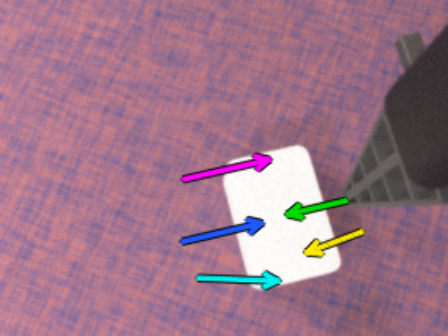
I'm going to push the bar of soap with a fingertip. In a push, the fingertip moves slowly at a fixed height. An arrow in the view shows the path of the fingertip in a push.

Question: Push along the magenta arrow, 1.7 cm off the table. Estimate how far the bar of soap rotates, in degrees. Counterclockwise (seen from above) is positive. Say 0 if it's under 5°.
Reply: -29
